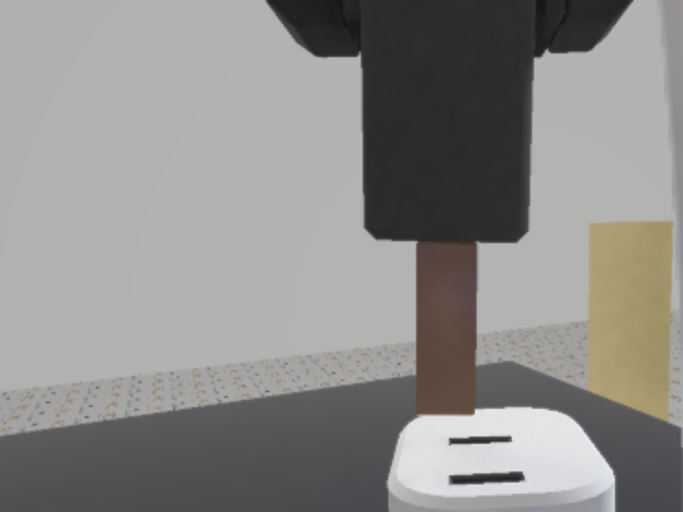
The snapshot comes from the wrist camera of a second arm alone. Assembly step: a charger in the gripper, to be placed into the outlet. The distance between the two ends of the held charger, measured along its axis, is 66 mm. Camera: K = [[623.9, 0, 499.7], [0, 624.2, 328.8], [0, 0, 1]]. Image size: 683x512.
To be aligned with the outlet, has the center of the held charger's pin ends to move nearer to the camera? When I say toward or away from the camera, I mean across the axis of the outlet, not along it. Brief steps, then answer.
Tip at (446, 399), outlet at (482, 457)
Gap along the axis ≈ 5.4 mm
Pushed straight in, it lands at (447, 443)
Its miss has a component of 15.3 px further from the camera
Scale that way ≈ 2.79 px/mm
Offset = 15.3 / 2.79 = 5.5 mm
So: Yes
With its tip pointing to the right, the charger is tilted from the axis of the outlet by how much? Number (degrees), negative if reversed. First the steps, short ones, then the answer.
Tip at (446, 399)
30 mm back along its center line: (448, 135)
If it were straight, that would be at (437, 136)
The difference has a component of 11.0 px to the right
At about 9.05 px/mm, that's 11.0 / 9.05 = 1.2 mm
Its back end leans asin(1.2 / 30) = 2° that way, so its tip points to the left
So: -2
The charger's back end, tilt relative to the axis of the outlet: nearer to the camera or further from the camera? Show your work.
If it were straight, the charger would be seen about 76° from end-on
It's seen about 74° from end-on
Its back end leans 76 - 74 = 2° nearer to the camera, so its tip points further from the camera
So: Nearer
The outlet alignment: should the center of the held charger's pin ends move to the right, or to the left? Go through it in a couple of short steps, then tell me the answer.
Tip at (446, 399), outlet at (482, 457)
Gap along the axis ≈ 5.4 mm
Pushed straight in, it lands at (447, 443)
Its miss has a component of 35.0 px to the left
Scale that way ≈ 8.71 px/mm
Offset = 35.0 / 8.71 = 4.0 mm
So: Right
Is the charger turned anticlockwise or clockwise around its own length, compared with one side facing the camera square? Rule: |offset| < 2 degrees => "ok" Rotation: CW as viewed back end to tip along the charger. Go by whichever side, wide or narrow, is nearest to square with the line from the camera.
ok
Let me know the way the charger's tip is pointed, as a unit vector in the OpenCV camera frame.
[-0.02, 0.99, 0.17]
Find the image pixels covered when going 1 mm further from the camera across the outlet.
3.0
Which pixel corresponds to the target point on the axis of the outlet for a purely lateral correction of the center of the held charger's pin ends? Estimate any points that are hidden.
(481, 409)
